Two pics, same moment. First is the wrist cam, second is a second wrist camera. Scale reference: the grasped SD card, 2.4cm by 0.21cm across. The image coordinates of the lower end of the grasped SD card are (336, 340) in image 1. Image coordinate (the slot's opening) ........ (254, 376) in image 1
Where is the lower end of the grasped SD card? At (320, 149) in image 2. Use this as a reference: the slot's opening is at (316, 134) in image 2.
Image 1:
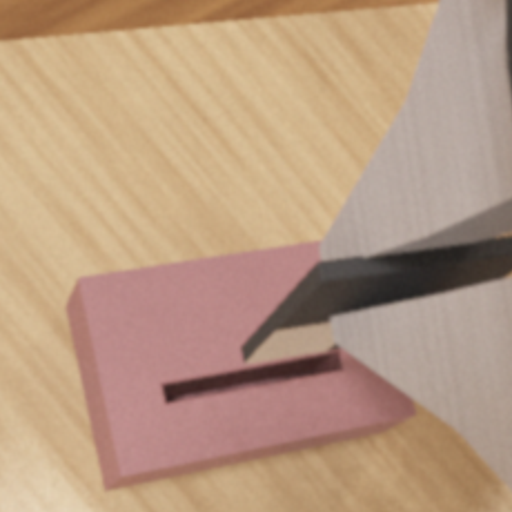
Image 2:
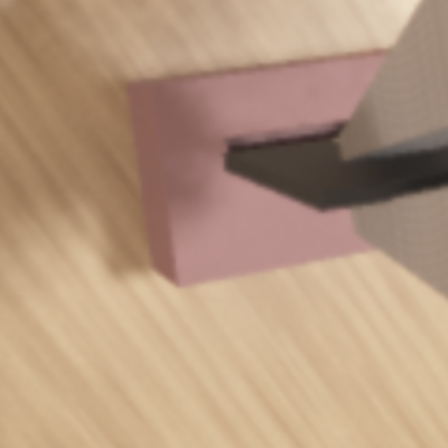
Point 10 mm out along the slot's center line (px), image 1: (274, 359)
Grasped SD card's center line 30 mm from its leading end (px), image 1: (426, 261)
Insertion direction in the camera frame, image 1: [-0.31, 0.24, 0.92]
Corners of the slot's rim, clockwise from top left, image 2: (226, 138), (399, 112), (401, 131), (228, 158)
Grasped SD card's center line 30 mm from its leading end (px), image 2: (428, 181)
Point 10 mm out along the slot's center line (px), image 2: (344, 140)
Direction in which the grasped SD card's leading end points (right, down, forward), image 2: [-0.39, -0.16, 0.91]
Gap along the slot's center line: 17 mm
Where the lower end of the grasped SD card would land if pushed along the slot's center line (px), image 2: (273, 138)
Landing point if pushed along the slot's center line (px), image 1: (297, 371)

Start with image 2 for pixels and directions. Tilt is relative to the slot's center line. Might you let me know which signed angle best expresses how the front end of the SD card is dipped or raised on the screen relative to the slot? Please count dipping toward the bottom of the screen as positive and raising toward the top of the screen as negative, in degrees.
-2°

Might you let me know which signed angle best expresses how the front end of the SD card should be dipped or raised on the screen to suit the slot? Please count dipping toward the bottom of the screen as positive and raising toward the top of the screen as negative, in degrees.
+2°

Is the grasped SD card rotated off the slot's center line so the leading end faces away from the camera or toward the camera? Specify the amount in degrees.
0°

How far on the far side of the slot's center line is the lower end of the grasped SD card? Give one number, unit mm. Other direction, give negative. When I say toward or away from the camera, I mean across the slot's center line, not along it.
-6

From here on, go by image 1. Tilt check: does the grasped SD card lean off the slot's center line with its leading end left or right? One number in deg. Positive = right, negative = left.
0

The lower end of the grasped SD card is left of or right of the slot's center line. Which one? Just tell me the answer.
Right

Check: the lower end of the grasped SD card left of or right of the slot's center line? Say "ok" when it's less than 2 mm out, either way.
Right
